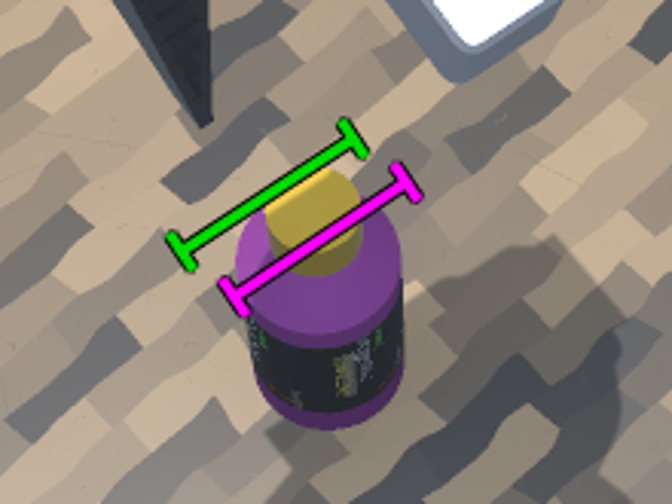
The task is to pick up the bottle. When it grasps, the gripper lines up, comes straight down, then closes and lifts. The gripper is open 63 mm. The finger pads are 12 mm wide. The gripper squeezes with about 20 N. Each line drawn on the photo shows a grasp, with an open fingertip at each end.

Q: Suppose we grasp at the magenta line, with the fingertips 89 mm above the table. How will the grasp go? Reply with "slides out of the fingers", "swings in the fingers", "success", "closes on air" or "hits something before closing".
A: success
